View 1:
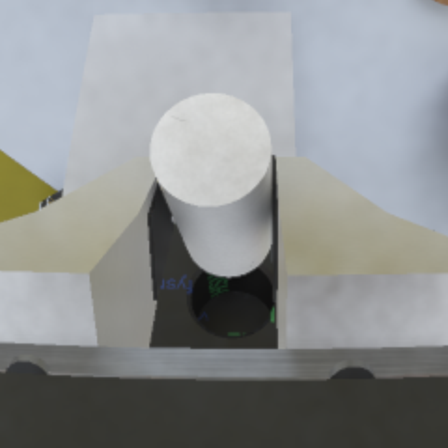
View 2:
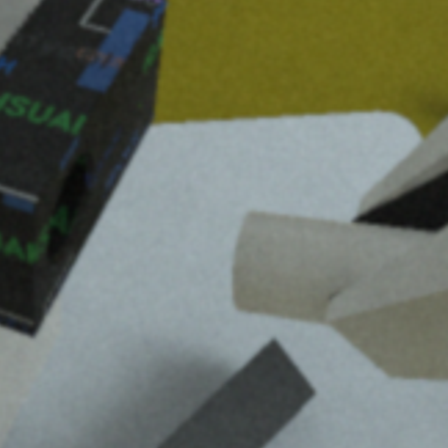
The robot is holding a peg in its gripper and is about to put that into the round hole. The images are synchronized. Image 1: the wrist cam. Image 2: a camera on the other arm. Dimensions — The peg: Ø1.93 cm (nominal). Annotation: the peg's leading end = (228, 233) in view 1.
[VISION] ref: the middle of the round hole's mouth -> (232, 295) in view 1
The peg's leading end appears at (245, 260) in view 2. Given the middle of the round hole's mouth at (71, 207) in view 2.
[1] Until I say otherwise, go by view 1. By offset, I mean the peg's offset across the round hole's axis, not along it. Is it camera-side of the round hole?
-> Yes.
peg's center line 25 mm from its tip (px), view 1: (221, 198)

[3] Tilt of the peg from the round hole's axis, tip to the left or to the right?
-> right

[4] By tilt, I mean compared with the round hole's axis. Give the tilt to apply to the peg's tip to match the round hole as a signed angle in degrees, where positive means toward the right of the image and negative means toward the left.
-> -2°
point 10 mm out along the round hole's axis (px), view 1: (231, 279)
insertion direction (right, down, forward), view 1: [0.00, 0.55, 0.83]
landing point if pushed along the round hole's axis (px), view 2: (70, 204)
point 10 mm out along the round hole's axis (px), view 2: (117, 222)
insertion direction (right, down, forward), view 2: [-0.92, -0.28, 0.27]
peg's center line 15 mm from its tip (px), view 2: (326, 272)
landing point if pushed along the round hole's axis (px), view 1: (233, 300)

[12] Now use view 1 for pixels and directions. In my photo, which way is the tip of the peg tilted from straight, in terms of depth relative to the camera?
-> Away from the camera

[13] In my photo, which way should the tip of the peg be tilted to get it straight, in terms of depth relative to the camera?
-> Toward the camera
